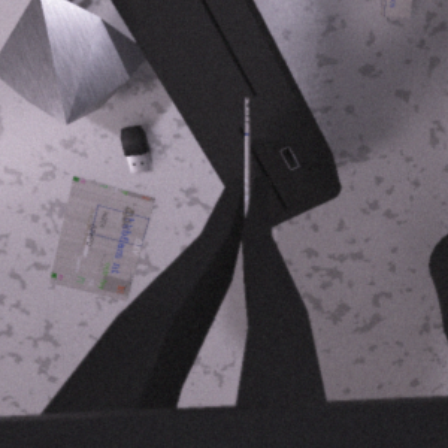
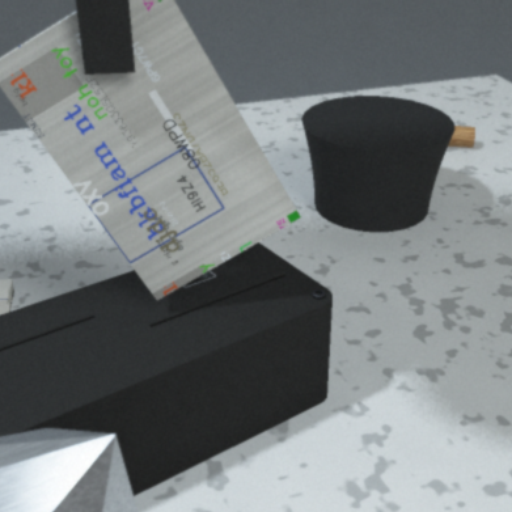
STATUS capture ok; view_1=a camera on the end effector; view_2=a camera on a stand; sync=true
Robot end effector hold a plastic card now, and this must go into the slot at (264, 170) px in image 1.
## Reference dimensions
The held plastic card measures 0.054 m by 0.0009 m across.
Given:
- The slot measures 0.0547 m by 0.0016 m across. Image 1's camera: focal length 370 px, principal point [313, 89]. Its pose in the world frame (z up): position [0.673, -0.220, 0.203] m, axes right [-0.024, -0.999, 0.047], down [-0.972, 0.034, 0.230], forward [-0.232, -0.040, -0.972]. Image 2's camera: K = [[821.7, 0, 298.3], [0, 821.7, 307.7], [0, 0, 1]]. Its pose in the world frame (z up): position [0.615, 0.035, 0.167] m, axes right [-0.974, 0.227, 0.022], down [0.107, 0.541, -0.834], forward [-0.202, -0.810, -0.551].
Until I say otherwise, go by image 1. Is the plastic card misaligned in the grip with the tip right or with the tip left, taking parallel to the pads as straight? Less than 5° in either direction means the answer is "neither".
left
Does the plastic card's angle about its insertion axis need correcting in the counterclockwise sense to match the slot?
Yes.
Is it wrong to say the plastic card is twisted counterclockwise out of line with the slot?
Yes
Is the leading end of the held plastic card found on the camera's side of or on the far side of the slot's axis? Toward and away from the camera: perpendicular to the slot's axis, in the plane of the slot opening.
far side
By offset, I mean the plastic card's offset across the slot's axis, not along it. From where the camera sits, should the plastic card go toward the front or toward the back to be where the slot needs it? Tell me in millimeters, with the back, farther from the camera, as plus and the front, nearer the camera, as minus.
-3.4 mm
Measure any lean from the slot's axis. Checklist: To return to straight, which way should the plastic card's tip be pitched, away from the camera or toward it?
The tip should be pitched 29° toward the camera.
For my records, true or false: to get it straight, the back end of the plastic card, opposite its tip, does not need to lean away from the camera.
False
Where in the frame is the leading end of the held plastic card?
[250, 191]
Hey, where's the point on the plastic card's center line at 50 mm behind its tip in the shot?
[248, 191]
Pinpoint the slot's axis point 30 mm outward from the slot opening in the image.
[259, 199]
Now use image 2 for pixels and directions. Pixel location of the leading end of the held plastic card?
[228, 259]
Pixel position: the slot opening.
[221, 298]
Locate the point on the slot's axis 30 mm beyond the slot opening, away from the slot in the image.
[218, 219]
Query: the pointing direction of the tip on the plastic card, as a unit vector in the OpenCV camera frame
[0.47, 0.74, 0.48]
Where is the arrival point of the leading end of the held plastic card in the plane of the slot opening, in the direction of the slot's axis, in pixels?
[230, 306]
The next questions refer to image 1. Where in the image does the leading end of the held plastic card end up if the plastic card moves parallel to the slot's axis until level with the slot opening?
[254, 174]
